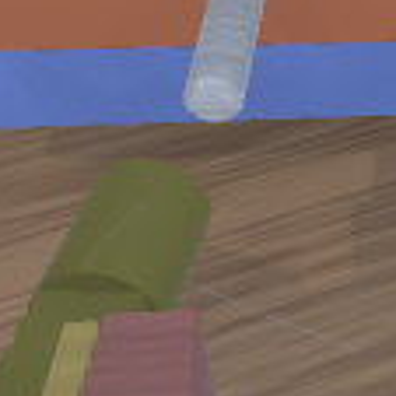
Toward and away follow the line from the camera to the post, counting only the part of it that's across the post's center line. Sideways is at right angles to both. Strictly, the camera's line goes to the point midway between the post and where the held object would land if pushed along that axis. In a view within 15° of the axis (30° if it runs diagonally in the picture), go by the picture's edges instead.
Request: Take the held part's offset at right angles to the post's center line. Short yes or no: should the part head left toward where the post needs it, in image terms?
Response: No
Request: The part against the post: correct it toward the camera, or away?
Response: toward the camera
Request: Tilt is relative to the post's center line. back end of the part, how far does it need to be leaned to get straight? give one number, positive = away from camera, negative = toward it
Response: +4°
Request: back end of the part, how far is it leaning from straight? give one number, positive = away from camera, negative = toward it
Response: -4°
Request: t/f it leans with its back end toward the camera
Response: true
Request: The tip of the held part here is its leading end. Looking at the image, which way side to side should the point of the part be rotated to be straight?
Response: Left
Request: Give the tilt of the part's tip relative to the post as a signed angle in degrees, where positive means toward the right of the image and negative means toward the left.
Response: +7°
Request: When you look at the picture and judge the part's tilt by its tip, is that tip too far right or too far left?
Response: The tip is too far right.
